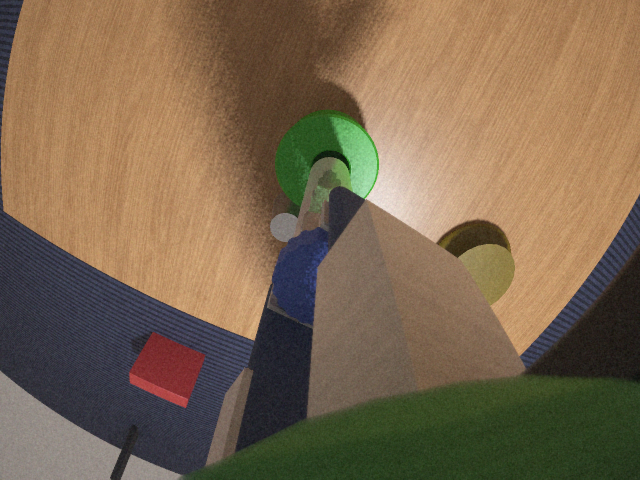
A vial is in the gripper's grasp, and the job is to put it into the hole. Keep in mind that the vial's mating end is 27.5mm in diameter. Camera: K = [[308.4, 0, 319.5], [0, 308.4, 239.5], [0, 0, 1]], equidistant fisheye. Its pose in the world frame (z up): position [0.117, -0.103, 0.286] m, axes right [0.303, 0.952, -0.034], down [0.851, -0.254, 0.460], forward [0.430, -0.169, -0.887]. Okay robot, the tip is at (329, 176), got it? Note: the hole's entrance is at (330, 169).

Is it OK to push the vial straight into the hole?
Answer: Yes. It's lined up and straight, so guide it straight in.
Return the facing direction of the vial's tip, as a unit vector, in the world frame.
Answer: [0.00, 0.00, -1.00]
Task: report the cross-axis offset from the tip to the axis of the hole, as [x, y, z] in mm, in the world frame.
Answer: [0.4, 0.4, 0.0]
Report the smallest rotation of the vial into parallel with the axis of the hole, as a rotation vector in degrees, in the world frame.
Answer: [0, 0, 0]
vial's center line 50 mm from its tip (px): (328, 200)
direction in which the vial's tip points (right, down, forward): [0.04, -0.46, 0.89]
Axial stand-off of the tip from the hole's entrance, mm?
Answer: Can't tell exactly when looking along the axis: roughly 0 to 23 mm. A look from the side would help.
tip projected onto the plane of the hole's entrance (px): (329, 169)
